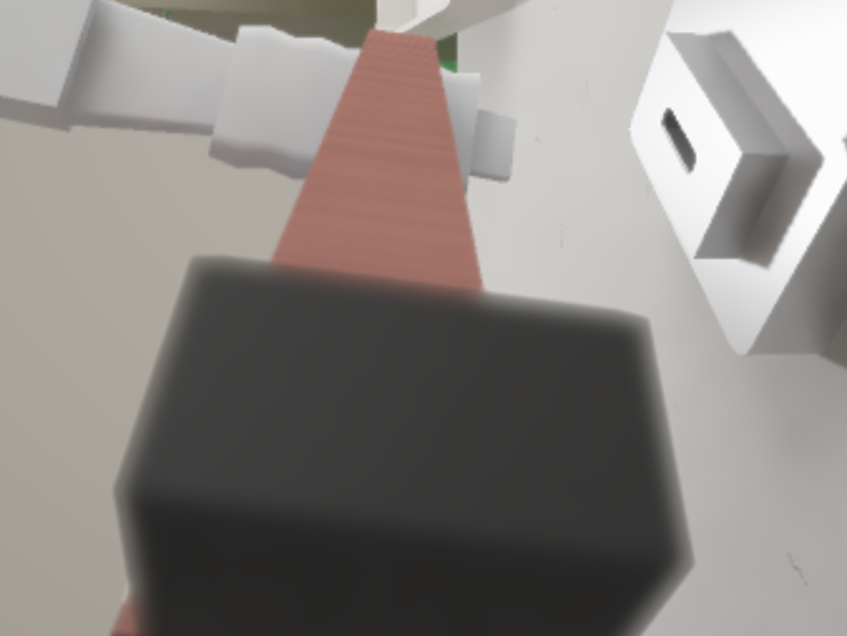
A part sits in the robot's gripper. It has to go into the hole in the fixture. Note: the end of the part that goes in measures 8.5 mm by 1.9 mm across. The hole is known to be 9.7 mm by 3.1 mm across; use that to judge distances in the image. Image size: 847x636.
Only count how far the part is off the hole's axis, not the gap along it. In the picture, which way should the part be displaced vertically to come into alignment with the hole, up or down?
Up

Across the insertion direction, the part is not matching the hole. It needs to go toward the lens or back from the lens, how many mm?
Toward the lens, 4.5 mm.

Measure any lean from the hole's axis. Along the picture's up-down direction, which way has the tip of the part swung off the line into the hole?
Downward
